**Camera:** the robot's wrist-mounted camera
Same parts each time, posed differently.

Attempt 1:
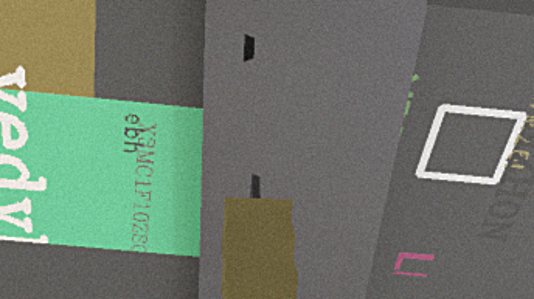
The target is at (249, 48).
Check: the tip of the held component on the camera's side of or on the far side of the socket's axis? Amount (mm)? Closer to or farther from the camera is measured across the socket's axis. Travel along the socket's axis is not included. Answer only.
Camera's side, 1.4 mm

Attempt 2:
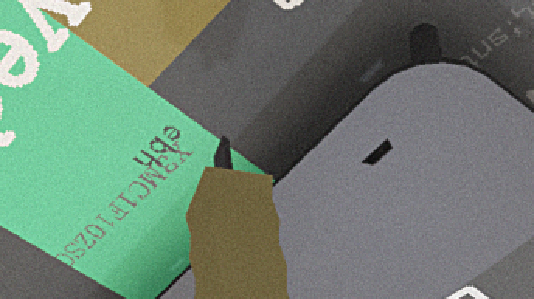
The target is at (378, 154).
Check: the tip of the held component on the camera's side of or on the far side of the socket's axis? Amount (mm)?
Camera's side, 3.7 mm

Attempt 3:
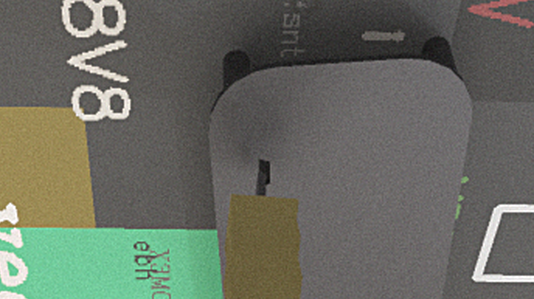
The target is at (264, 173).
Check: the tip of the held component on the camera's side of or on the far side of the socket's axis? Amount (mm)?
Camera's side, 1.2 mm

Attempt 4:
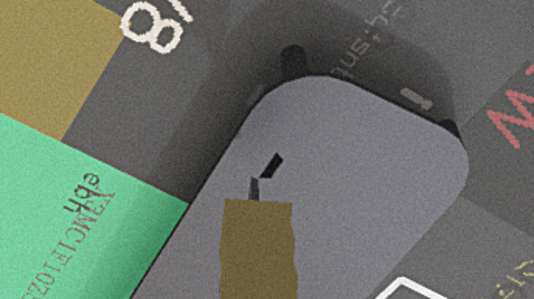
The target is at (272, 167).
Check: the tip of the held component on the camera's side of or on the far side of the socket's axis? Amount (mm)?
Camera's side, 2.6 mm
